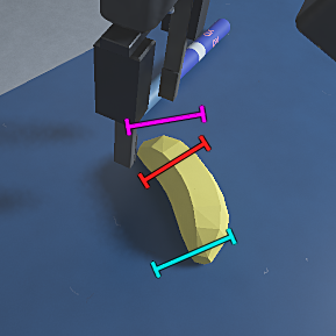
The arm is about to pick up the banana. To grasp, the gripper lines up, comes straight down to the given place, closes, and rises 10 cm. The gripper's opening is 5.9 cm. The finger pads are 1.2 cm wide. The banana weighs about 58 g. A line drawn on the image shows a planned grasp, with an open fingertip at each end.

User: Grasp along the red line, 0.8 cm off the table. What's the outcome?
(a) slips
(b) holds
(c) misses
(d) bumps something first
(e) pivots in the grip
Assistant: b
